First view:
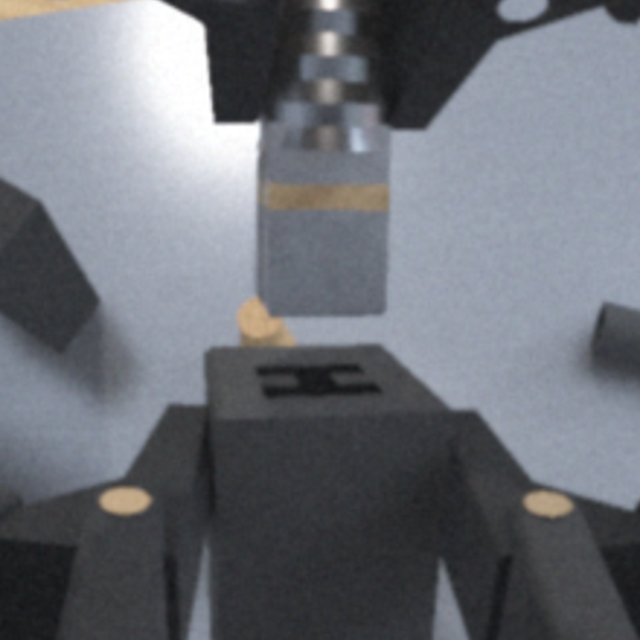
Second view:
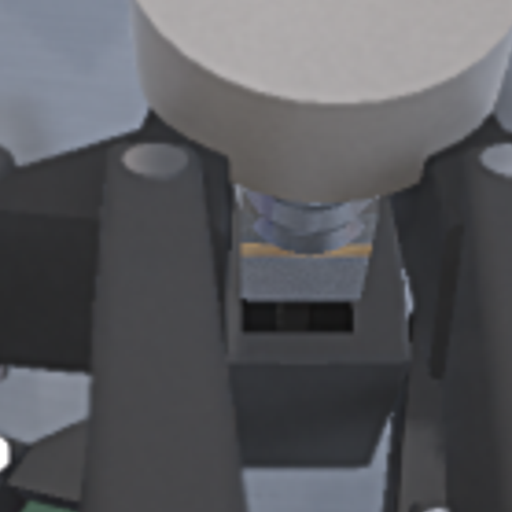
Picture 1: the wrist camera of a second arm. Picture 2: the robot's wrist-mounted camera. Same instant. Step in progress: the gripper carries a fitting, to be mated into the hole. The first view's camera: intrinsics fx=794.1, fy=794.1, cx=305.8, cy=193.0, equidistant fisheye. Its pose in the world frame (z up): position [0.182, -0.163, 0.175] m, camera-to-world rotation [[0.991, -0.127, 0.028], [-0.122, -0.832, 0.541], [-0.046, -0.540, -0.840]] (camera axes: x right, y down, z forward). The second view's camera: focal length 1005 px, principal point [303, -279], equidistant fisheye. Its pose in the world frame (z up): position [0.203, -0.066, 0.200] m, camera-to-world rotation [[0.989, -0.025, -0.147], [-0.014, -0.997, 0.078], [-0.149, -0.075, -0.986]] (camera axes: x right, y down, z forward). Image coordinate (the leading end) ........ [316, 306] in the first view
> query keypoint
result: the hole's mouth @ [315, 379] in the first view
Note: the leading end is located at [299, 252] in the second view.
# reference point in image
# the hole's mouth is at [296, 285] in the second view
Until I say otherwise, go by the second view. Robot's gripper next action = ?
It's lined up and straight, so push it straight in.

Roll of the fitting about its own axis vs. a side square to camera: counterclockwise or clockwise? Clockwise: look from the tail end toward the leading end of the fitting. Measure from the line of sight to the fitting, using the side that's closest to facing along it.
counterclockwise

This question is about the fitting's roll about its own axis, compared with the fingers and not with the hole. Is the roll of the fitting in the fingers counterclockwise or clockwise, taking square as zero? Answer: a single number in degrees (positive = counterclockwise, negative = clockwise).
0

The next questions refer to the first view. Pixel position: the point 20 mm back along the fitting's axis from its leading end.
[320, 143]

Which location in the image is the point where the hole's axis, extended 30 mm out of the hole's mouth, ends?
[320, 138]

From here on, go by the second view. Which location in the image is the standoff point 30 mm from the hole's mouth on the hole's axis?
[307, 166]

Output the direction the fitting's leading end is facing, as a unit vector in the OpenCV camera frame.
[-0.05, 0.85, 0.53]

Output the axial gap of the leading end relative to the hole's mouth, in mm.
9.4

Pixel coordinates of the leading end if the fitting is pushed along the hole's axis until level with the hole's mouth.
[296, 285]

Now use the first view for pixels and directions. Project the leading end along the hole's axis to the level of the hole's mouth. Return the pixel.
[315, 379]
